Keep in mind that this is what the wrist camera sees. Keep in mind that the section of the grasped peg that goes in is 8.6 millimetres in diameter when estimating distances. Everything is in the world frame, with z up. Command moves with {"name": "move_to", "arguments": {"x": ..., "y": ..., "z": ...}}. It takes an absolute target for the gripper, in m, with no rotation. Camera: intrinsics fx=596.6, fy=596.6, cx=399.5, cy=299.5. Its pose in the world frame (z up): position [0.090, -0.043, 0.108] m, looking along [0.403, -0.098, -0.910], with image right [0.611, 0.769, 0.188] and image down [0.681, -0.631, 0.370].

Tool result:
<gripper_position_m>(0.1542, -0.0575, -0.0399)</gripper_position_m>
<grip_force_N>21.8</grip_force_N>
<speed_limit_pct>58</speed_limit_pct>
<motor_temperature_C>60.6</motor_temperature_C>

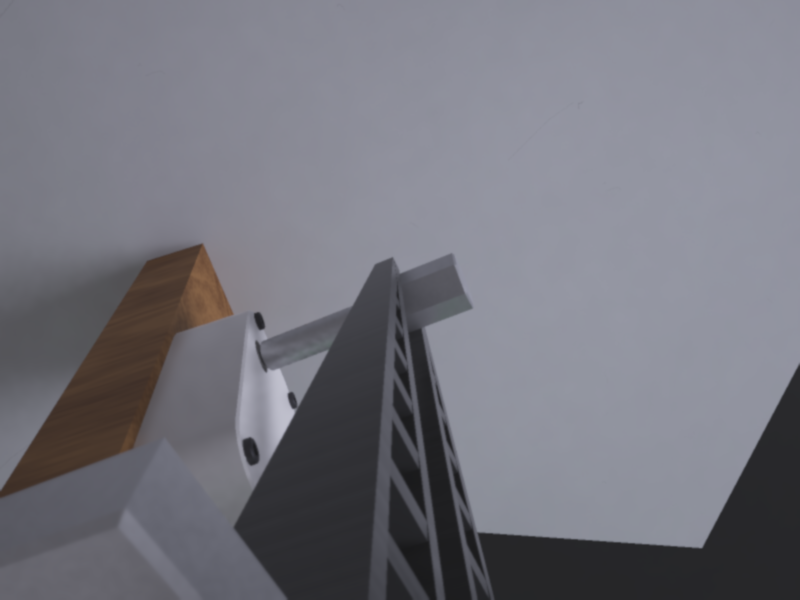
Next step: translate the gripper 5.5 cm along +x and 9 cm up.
{"name": "move_to", "arguments": {"x": 0.2092, "y": -0.0575, "z": 0.0501}}
